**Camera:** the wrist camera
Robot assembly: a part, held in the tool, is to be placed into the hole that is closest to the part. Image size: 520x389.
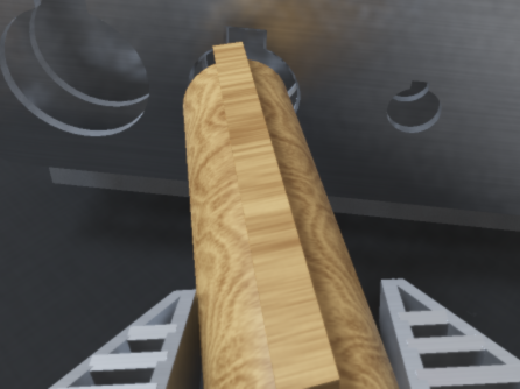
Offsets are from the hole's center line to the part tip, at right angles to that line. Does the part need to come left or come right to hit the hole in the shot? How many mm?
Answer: Right, 1 mm
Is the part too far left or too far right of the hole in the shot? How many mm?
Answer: Left, 1 mm
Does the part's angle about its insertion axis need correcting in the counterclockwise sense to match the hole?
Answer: No.
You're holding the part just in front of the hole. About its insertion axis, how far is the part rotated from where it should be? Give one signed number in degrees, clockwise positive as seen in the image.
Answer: -7°
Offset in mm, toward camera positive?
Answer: 3 mm
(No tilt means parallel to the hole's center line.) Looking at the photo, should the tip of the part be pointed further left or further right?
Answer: It should be pointed further right.
